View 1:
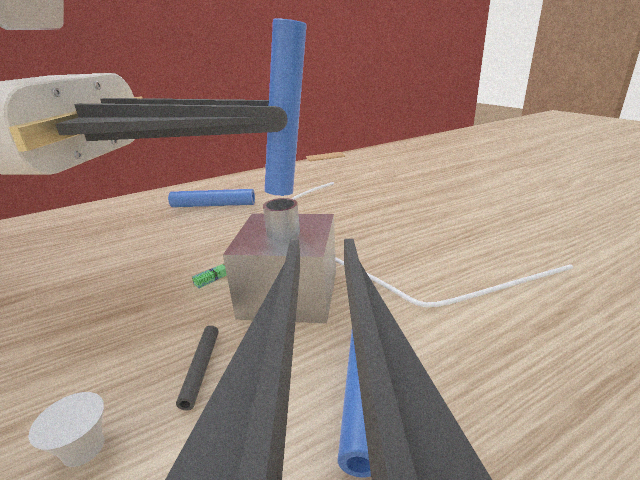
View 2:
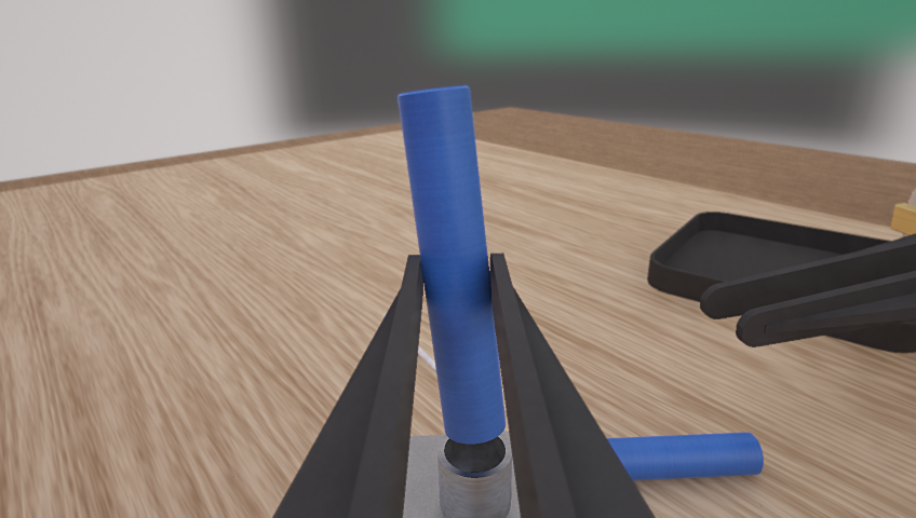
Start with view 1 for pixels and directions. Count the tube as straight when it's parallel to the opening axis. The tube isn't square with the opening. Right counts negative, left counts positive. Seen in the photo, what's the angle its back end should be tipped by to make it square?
9.4°
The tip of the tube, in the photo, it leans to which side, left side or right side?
left
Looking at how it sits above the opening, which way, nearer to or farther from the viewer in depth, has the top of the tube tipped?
Away from the viewer
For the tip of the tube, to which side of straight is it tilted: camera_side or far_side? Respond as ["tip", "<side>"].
["tip", "camera_side"]
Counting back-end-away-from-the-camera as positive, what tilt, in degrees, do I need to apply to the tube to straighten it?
-3.0 degrees
